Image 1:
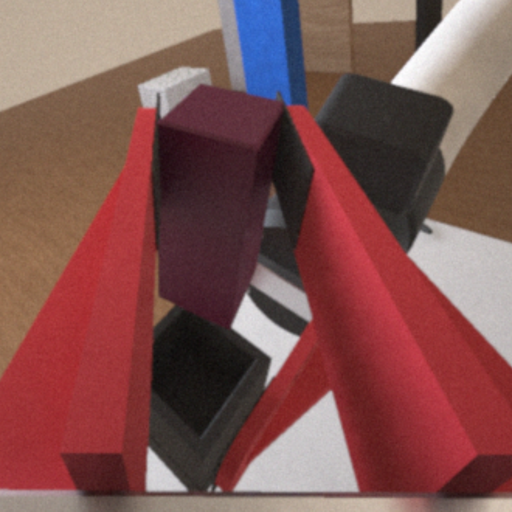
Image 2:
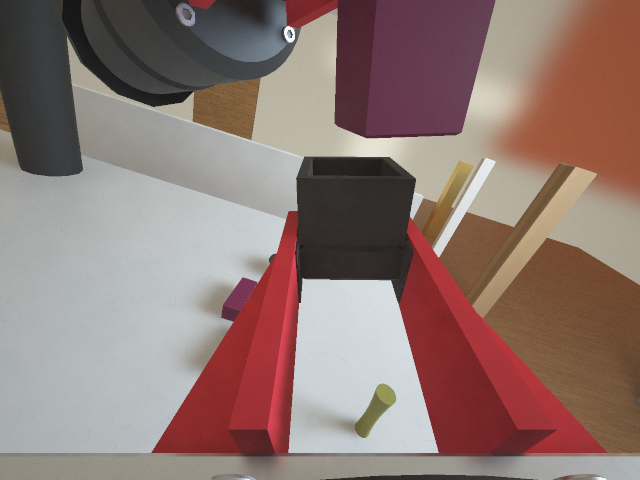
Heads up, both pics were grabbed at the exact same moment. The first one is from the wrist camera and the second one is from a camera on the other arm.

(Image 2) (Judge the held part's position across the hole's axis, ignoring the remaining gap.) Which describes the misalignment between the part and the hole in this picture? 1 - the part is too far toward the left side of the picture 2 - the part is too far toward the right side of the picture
2

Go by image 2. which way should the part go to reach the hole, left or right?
left

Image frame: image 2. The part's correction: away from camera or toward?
Away from the camera.

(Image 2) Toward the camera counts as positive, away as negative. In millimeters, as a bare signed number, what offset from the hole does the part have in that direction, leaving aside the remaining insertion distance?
12.7

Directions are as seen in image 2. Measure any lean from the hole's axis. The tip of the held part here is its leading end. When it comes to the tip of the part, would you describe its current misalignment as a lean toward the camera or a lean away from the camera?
Away
